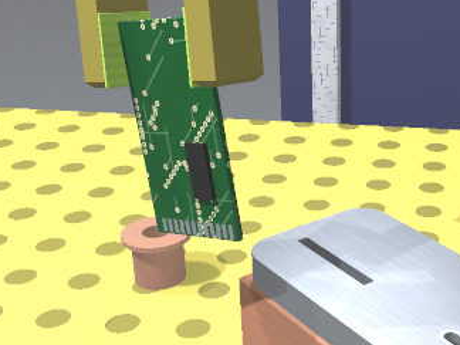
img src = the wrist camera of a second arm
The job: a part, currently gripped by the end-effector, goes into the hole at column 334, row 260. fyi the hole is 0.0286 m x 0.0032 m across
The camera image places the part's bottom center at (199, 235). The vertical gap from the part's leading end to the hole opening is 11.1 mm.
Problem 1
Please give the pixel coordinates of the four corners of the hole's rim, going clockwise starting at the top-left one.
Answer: (297, 240), (306, 237), (374, 281), (364, 285)

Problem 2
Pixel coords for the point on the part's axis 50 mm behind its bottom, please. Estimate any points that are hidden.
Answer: (161, 29)

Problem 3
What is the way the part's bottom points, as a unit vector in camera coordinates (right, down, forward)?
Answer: [0.13, 0.97, 0.23]

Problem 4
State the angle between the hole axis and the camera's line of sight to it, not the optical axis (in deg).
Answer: 60 deg

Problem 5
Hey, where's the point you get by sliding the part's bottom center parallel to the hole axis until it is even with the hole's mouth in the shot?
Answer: (202, 276)

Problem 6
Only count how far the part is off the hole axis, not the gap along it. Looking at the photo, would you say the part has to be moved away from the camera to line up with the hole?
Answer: Yes

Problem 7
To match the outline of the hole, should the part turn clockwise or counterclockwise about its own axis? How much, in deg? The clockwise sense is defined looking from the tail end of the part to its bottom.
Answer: Clockwise, 18 deg

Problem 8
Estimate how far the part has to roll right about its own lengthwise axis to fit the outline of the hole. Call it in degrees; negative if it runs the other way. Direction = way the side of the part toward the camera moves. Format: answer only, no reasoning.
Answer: -18

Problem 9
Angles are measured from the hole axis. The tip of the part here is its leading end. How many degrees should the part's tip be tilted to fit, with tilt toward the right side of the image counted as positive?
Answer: -7°

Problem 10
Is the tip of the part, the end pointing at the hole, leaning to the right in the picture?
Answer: Yes

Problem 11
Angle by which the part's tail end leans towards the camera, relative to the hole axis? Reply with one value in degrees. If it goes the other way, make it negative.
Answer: -9

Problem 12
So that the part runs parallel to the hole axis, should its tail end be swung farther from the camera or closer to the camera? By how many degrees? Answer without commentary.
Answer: Closer, 9 deg

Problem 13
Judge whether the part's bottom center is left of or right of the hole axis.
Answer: Left

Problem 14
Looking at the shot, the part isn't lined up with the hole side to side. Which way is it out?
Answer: Left
